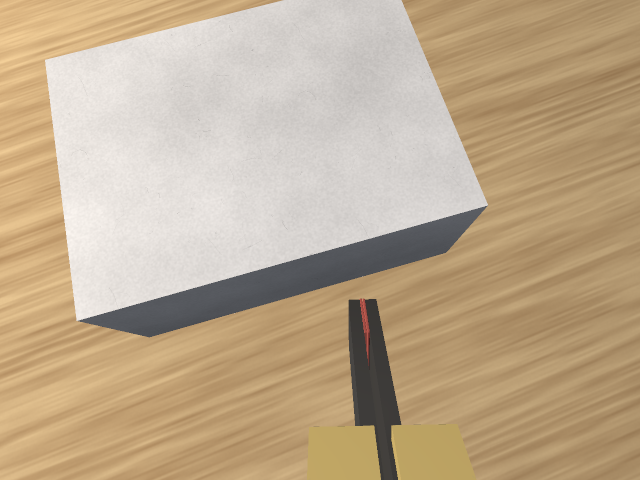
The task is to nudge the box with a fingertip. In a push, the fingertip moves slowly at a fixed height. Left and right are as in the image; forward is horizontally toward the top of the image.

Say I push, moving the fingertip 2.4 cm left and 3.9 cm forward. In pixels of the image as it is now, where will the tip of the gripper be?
(292, 213)

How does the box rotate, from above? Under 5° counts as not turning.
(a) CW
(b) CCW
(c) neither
c
